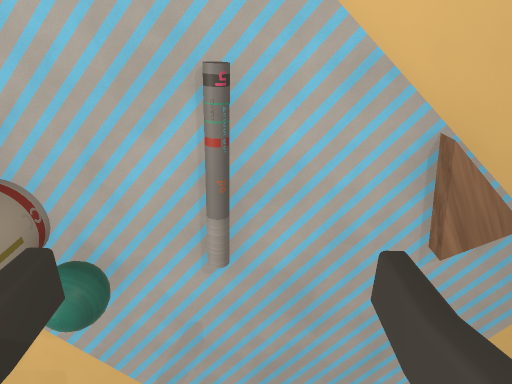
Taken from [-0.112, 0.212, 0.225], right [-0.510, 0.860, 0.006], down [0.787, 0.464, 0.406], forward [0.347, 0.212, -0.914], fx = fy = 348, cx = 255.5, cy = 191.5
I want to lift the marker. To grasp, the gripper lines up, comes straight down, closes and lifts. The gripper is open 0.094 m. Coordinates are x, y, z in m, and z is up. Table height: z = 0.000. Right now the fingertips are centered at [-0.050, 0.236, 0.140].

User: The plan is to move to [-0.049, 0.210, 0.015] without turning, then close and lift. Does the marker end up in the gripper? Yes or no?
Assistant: No

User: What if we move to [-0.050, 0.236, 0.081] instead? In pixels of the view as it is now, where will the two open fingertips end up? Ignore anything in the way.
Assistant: [125, 194] and [333, 196]

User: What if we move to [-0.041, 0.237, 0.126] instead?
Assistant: [73, 270] and [346, 272]

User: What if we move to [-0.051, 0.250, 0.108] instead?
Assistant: [136, 237] and [377, 239]

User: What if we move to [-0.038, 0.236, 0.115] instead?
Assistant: [83, 256] and [332, 258]
